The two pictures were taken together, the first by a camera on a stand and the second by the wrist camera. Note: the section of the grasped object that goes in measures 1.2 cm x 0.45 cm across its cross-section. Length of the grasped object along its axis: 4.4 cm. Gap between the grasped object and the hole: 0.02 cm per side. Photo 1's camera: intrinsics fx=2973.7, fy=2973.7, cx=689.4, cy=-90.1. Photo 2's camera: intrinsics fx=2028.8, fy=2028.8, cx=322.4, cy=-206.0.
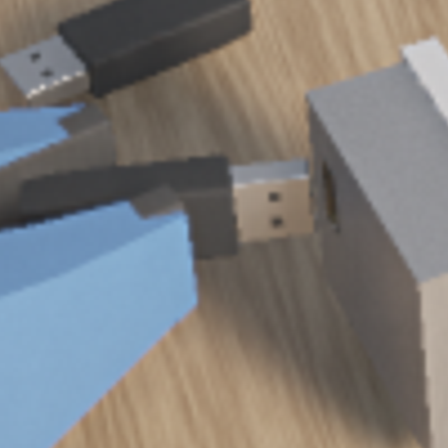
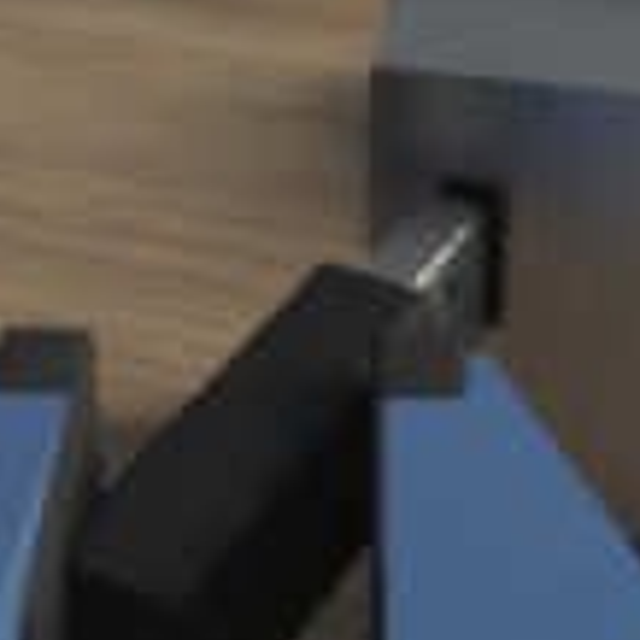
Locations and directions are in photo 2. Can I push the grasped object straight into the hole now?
No. Tilt the grasped object's rear end 17 deg right and 4 deg towards the camera, pivoting on its leading end. Move the grasped object 1.0 mm right. Then slide it straight in.

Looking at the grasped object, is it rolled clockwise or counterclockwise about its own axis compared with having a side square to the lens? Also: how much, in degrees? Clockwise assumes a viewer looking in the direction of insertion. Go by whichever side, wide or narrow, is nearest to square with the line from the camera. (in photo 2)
31 deg counterclockwise
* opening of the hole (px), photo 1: (330, 195)
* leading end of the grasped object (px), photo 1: (312, 195)
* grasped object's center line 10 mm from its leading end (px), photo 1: (247, 203)
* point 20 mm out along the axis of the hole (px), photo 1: (207, 235)
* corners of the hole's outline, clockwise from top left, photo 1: (321, 156), (333, 175), (339, 235), (327, 215)
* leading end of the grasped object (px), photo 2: (454, 269)
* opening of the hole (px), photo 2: (472, 254)
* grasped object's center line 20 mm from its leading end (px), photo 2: (321, 427)
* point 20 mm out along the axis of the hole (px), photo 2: (430, 426)
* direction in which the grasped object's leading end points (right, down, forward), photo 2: [0.49, -0.33, 0.81]
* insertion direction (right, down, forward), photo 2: [0.20, -0.36, 0.91]
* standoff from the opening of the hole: 2.6 mm
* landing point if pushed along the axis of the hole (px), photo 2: (459, 249)
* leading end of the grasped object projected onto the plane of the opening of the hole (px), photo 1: (328, 190)
